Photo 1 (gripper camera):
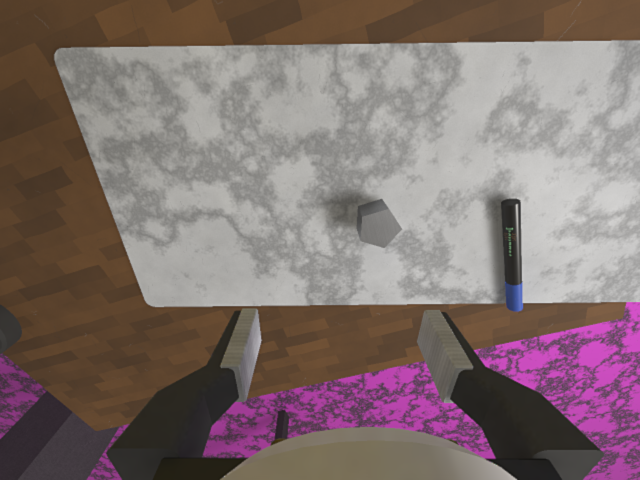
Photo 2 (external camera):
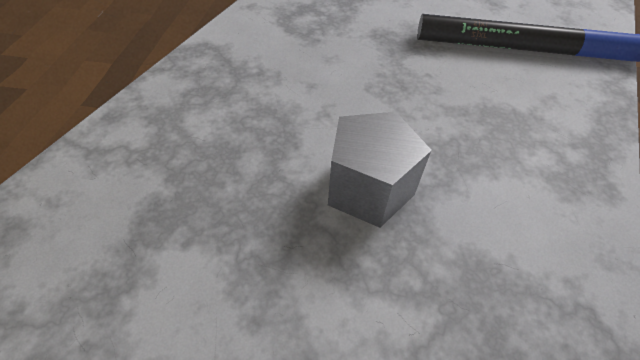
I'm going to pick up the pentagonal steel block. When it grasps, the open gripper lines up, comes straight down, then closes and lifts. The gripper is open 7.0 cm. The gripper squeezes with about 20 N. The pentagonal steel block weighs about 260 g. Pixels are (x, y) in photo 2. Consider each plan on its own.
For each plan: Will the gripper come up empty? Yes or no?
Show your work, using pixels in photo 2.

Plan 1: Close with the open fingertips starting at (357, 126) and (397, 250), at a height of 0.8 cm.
Way in: clear.
The fingers overlap it by 2.3 cm from their tips.
Width at the pads: 3.8 cm
Once gripped, the pads press on it head-on.
Weight: about 260 g
Center of mass: (372, 167), 0.2 cm horizontally from the middle of where it's gripped
The pads can hold that.
Answer: No

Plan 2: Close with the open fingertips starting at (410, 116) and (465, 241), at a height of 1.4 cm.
Way in: clear.
The fingers overlap it by 1.7 cm from their tips.
They only catch its edge, so the first finger pushes it aside.
Answer: Yes

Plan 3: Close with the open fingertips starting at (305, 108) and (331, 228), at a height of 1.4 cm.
Way in: clear.
The fingers overlap it by 1.6 cm from their tips.
They meet a corner or a slope.
That's too steep for friction to hold.
Answer: Yes
